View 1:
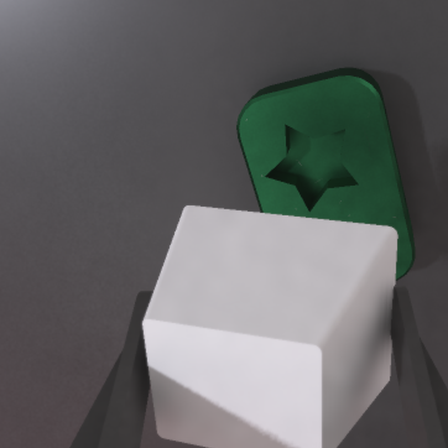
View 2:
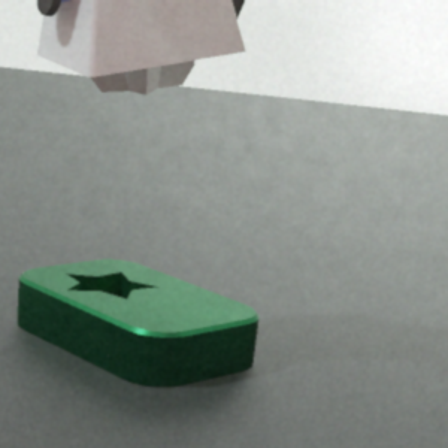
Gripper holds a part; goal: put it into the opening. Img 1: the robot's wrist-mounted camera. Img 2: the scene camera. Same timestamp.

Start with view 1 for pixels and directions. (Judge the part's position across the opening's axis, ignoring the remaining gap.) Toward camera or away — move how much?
7.2 mm toward the camera.
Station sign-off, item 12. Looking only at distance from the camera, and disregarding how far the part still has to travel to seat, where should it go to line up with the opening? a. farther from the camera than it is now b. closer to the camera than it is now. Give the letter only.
b
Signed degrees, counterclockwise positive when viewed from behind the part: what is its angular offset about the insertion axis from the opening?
-15
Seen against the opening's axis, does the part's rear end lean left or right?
left
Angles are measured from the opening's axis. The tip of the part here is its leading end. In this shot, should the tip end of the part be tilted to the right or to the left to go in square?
It should be tilted to the left.
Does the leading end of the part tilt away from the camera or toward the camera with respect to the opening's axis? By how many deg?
toward, 4°
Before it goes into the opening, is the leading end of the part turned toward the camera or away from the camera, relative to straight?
toward
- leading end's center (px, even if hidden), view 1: [298, 276]
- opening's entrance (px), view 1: [312, 166]
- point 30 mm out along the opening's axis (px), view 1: [303, 198]
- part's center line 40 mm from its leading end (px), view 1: [242, 377]
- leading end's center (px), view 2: [140, 85]
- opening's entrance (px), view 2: [107, 284]
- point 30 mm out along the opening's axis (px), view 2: [114, 192]
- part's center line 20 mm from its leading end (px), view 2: [137, 15]
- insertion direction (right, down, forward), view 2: [-0.07, 0.91, 0.40]
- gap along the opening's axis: 63.7 mm
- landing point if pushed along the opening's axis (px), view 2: [124, 290]
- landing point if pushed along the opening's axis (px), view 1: [319, 188]
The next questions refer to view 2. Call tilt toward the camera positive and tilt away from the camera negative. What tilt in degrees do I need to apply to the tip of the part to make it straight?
+6°
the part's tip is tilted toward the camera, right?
no
